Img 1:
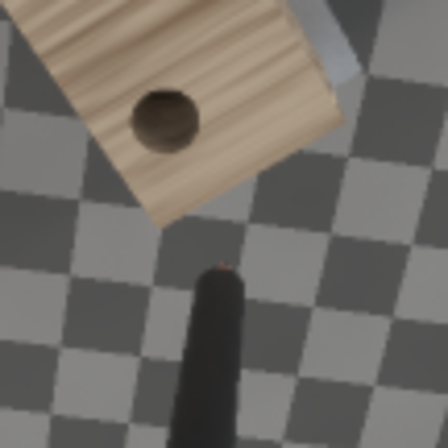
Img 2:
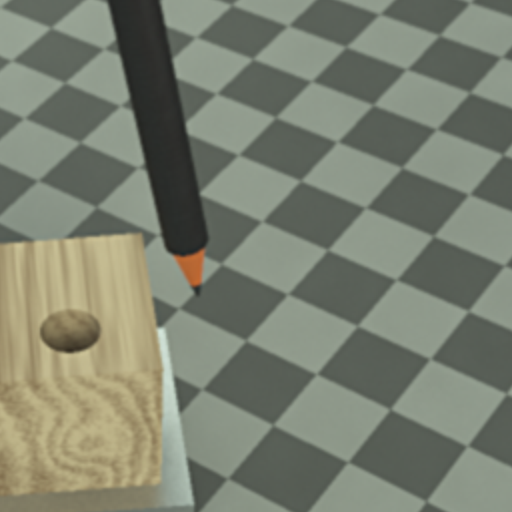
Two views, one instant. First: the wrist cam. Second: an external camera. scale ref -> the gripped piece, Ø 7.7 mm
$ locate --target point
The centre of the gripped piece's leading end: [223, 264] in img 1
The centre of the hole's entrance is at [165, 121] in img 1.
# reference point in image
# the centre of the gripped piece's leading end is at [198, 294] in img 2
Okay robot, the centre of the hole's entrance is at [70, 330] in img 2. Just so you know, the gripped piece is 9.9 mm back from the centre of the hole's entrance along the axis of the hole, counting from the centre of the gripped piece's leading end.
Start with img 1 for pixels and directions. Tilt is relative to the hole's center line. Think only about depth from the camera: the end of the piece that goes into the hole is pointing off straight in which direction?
Away from the camera
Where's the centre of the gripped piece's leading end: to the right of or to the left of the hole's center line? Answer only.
Right
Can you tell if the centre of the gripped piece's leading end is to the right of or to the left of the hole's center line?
Right
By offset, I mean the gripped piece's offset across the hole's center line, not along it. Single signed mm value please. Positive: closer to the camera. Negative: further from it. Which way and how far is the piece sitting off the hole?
-21.6
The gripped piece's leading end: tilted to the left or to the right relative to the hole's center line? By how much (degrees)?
Right, 5 degrees
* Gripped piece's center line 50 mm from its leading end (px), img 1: [208, 386]
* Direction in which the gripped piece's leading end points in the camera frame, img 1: [0.06, -0.30, 0.95]
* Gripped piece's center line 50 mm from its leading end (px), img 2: [149, 69]
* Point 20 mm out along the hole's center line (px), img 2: [67, 249]
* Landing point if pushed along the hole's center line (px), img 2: [196, 334]
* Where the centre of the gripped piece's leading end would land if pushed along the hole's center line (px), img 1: [220, 238]
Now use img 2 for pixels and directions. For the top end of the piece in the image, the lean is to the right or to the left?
left
